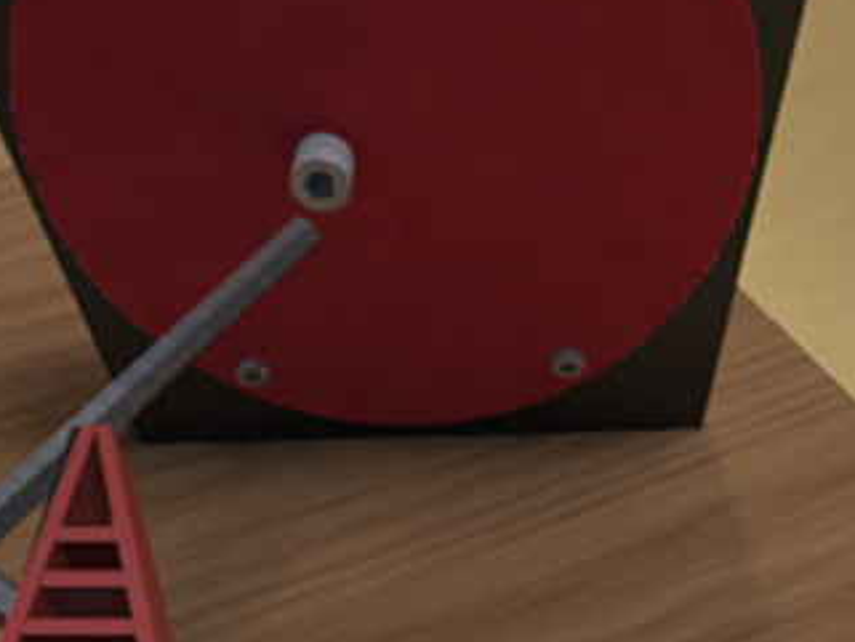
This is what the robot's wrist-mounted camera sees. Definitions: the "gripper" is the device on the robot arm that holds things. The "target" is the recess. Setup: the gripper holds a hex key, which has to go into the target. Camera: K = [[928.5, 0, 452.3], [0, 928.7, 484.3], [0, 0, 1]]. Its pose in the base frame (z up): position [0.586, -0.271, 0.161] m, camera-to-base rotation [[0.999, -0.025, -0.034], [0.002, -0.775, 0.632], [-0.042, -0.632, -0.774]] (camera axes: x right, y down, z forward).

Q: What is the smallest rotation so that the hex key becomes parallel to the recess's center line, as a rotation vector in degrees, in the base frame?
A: [-3, 0, 33]
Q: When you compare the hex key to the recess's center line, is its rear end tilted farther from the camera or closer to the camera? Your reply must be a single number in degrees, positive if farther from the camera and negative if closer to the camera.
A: 13
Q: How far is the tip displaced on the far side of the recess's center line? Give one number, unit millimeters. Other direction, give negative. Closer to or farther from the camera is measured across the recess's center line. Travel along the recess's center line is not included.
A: 0.9
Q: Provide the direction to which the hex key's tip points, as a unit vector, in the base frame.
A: [0.54, 0.84, 0.05]
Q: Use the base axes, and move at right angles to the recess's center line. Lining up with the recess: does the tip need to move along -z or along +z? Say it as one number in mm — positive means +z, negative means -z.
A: 0.6
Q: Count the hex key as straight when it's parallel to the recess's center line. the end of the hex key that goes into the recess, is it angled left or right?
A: right
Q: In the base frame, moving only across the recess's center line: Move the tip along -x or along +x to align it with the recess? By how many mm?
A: +x, 1.1 mm
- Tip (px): (307, 230)
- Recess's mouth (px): (320, 185)
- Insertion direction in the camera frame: [0.00, -0.77, 0.63]
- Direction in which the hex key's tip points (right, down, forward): [0.54, -0.69, 0.48]
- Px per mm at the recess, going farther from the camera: 5.2
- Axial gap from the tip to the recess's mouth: 11.4 mm
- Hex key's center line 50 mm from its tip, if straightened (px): (267, 469)
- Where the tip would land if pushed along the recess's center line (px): (314, 189)
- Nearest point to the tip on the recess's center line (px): (314, 226)
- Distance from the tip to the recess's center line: 1.3 mm
